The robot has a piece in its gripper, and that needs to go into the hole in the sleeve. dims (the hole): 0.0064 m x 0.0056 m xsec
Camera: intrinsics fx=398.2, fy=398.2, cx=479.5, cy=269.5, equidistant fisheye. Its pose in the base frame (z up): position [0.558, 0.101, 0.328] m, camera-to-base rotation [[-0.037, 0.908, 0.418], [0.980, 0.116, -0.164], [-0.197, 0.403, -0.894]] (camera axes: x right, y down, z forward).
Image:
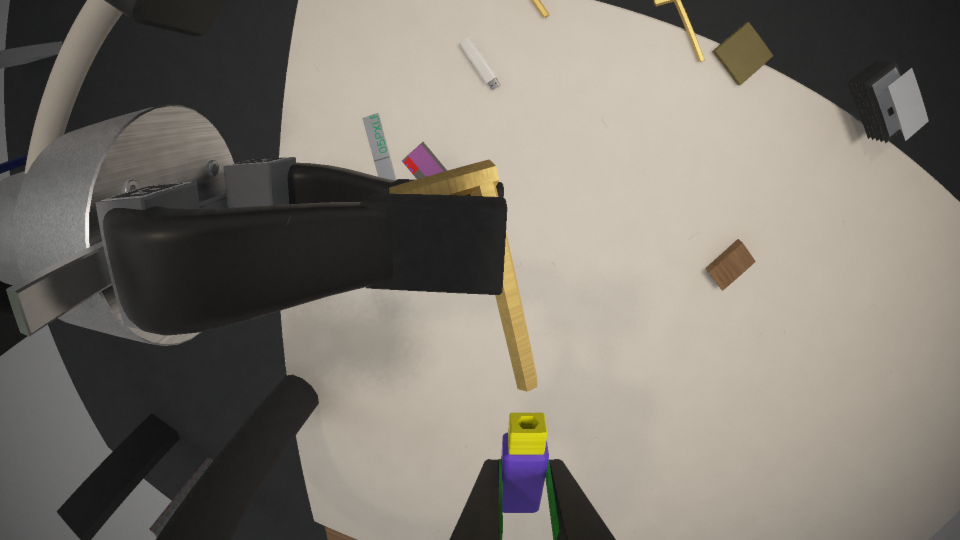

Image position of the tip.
(527, 385)
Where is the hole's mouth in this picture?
(528, 422)
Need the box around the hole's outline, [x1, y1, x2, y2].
[517, 416, 538, 429]
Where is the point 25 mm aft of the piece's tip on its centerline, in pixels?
(509, 303)
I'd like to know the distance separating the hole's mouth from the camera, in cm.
11.4 cm
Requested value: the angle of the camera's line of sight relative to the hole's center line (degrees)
48
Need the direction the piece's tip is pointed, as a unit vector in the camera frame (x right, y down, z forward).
[0.23, 0.91, 0.34]
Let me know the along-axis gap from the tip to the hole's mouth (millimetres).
11.7
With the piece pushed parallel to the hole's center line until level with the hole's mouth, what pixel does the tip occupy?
(524, 418)
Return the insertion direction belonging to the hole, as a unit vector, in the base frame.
[1.00, 0.04, 0.08]
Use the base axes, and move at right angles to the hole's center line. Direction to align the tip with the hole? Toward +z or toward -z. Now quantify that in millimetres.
1.7 mm +z
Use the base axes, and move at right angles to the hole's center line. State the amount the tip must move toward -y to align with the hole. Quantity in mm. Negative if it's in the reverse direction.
-1.1
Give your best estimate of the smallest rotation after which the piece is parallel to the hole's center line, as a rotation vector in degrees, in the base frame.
[1, -3, -14]
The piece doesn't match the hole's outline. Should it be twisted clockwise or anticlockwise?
clockwise
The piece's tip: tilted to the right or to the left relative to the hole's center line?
Right
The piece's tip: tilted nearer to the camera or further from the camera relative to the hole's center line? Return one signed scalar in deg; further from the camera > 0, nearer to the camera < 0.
+3
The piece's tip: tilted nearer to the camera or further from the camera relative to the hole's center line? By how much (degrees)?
3° further
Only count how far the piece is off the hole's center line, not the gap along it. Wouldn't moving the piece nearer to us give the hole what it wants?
Yes
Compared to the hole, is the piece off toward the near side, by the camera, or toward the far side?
Toward the far side, 1.7 mm.
